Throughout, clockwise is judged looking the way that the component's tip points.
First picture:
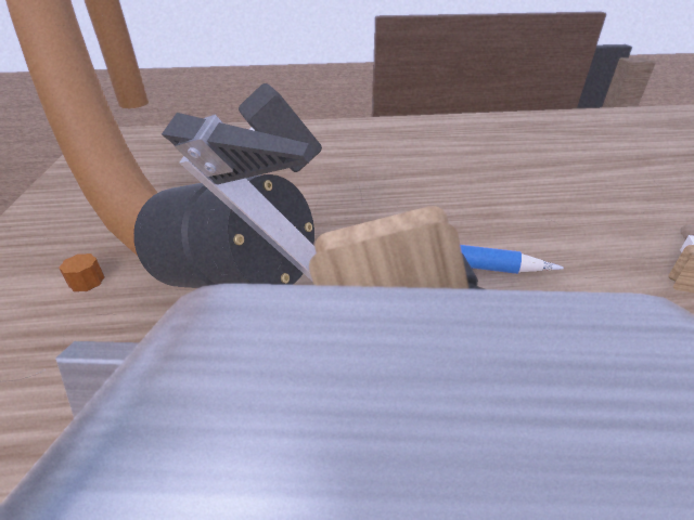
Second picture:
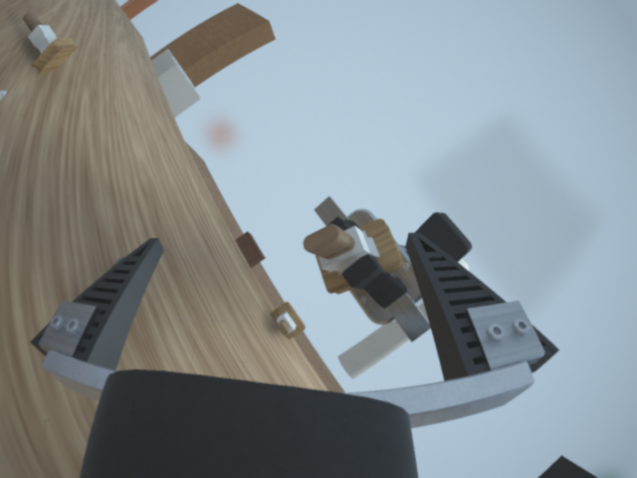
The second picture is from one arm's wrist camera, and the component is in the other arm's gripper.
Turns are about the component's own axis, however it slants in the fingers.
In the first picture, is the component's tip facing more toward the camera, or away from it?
Away

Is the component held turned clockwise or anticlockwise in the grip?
Anticlockwise

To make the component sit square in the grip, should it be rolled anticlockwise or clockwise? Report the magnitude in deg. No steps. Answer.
Clockwise, 16°
